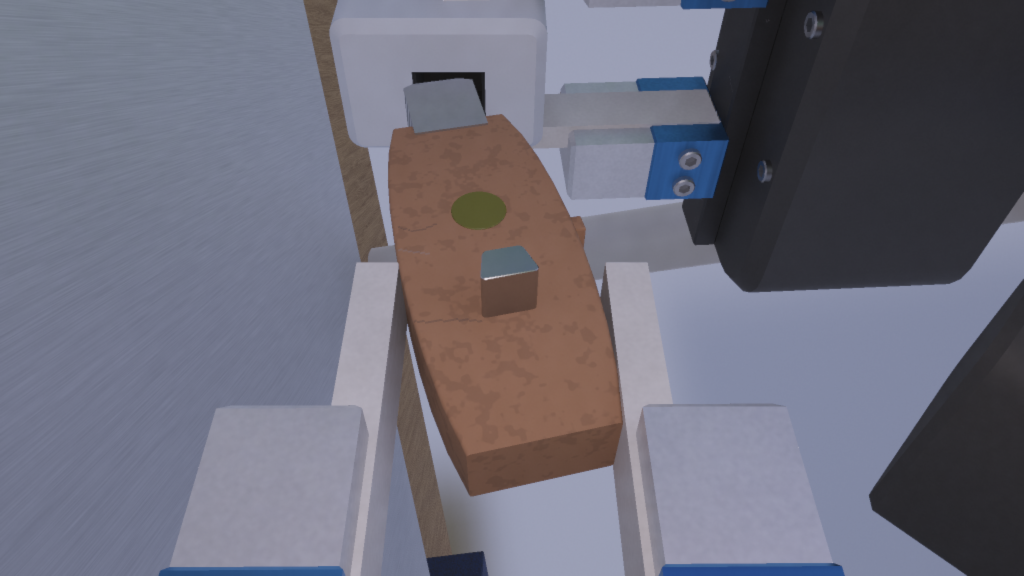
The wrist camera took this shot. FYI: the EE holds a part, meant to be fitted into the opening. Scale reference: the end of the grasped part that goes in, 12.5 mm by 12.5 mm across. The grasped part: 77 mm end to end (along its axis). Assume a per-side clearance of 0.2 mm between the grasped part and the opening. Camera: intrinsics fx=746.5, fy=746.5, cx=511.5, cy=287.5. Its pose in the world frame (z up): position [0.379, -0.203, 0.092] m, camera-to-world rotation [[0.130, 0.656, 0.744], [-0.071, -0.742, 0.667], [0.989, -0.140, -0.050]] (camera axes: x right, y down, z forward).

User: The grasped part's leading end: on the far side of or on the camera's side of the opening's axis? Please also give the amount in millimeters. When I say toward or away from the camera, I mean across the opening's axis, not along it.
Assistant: Camera's side, 6 mm

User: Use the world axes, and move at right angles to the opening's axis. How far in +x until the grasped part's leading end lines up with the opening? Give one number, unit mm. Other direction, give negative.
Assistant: 6

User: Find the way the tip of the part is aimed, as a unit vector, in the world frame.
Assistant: [-0.04, 0.99, -0.16]

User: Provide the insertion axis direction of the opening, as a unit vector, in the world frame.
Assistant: [0.00, 1.00, 0.06]

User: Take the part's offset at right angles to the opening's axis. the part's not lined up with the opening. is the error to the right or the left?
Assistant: to the left

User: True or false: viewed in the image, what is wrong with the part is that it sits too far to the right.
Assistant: False

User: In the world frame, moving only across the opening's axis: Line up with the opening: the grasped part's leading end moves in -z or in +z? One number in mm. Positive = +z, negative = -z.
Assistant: 1

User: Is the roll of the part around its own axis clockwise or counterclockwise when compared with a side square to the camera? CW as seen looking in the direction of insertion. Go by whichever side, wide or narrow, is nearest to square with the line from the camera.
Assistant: Clockwise

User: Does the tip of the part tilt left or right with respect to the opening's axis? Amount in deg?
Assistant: Left, 13°

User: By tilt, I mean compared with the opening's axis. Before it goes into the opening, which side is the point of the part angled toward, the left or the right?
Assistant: It's angled toward the left.

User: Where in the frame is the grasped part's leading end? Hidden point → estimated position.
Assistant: (436, 101)

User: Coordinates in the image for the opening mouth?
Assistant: (450, 103)

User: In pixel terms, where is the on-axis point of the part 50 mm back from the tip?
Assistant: (495, 297)

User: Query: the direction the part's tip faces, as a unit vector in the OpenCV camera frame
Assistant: [-0.24, -0.73, 0.64]

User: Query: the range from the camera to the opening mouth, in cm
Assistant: 15.6 cm

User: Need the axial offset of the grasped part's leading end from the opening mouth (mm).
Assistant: 8 mm

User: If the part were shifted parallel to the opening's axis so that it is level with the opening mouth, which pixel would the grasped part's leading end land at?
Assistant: (439, 75)

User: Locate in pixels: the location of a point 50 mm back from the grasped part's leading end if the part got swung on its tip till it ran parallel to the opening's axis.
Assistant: (417, 303)
